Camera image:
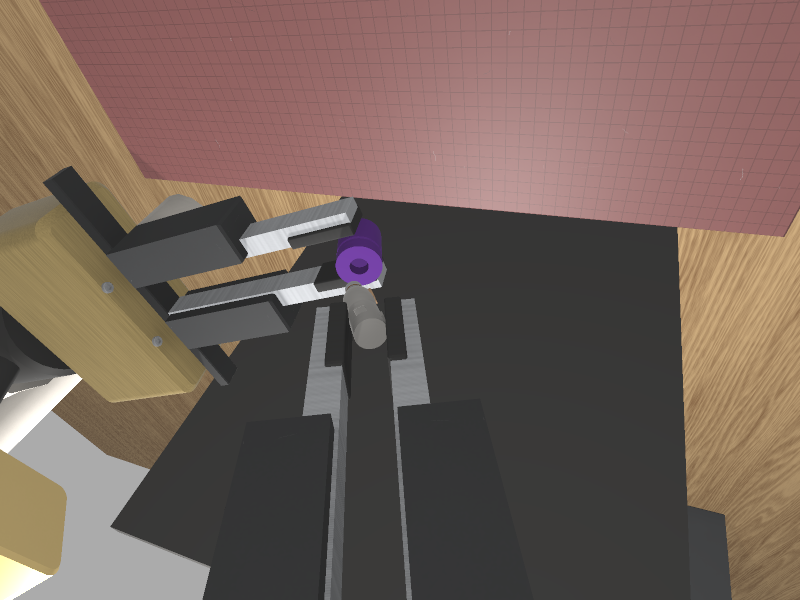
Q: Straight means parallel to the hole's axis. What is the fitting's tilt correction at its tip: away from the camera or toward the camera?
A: The tip needs 13° toward the camera.
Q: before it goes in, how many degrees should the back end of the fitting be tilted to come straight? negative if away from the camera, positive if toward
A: -13°
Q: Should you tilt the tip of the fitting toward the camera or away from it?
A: toward
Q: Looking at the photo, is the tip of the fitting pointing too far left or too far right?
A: It's pointing too far left.
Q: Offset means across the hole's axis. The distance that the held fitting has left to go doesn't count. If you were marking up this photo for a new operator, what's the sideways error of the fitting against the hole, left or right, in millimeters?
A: Left, 2 mm
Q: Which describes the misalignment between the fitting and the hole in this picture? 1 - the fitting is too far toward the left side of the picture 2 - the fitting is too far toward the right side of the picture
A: 1
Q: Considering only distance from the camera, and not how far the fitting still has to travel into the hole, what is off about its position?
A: It is too far from the camera
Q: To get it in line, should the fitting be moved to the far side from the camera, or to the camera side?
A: To the camera side, 2 mm.
